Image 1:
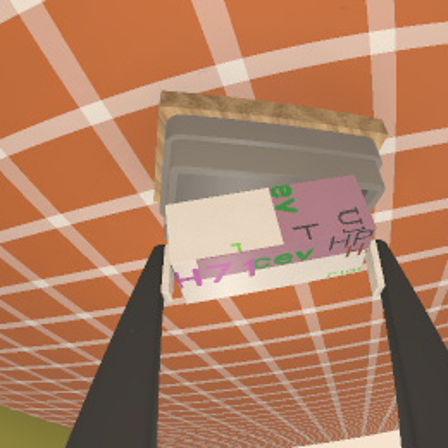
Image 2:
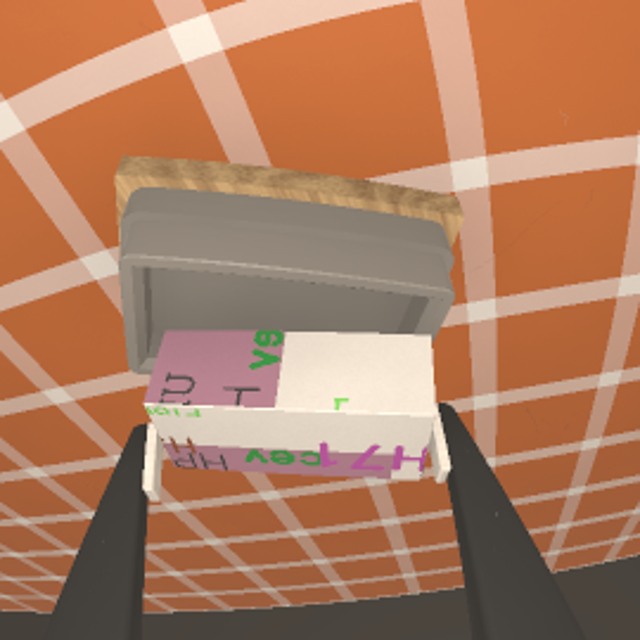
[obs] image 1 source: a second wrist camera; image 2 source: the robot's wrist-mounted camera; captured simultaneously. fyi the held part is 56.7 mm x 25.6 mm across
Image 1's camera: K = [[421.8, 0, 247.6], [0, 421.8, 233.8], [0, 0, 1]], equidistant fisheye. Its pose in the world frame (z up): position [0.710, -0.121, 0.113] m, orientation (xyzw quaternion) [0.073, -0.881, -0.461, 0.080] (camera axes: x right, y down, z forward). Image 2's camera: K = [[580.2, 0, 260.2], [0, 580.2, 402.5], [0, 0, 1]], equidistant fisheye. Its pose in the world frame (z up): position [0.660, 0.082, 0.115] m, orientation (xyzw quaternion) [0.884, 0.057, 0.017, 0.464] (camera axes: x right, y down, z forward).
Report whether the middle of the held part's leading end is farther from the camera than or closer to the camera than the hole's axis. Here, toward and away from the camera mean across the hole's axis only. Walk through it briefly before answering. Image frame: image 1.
Image 1: leading end at (262, 214), hole at (271, 214)
Image 2: leading end at (299, 368), hole at (280, 334)
Let g be the gap along the axis, d the offset away from image 1's camera, and s the offset to the right in image 1
s ≈ -3.0 mm
In image 1 it looks -0.7 mm out along the axis: 0.8 g + 0.59 d + 0.01 s = -0.7
In image 2 it looks 7.7 mm out along the axis: 0.75 g - 0.65 d + 0.11 s = 7.7
Solving: g = 4.5 mm, d = -7.2 mm
Answer: Closer
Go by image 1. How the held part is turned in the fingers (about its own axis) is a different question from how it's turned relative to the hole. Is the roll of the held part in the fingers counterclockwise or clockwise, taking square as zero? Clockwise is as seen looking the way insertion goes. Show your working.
Across its leading end, its midline runs from (172, 229) to (347, 199)
Square in the fingers, that would run from (172, 227) to (346, 201)
So it's rolled about 2° counterclockwise
Answer: Counterclockwise
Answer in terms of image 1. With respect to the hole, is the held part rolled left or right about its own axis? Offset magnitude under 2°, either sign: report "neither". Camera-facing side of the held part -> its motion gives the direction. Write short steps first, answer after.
Across its leading end, its midline runs from (172, 229) to (347, 199)
Matched to the hole, that would run from (171, 216) to (342, 212)
So it's rolled about 14° left
Answer: Left
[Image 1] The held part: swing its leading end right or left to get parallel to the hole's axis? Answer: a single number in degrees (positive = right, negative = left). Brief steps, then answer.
Leading end at (262, 214)
20 mm back along its center line: (275, 269)
If it were straight, that would be at (268, 269)
The difference has a component of 7.3 px right
At about 3.47 px/mm, that's 7.3 / 3.47 = 2.1 mm
Its rear end leans asin(2.1 / 20) = 6° that way, so its leading end points left
Answer: 6
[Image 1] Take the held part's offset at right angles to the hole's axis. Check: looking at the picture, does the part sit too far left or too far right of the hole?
Too far left
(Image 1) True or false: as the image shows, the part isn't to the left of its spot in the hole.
False
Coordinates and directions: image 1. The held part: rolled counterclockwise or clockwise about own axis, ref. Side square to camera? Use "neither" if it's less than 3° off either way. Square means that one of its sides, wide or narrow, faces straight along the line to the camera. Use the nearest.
Clockwise
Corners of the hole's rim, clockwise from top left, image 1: (184, 178), (370, 194), (338, 243), (177, 234)
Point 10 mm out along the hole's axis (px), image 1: (274, 239)
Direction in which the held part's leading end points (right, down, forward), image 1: [-0.18, -0.82, 0.54]
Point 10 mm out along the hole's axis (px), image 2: (280, 370)
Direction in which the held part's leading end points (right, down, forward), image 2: [0.13, -0.81, 0.57]
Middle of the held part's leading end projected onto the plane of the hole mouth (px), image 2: (298, 353)
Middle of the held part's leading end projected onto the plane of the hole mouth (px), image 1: (260, 202)
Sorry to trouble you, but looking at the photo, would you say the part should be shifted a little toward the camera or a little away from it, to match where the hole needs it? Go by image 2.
toward
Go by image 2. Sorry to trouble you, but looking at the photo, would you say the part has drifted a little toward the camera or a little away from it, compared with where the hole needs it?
away
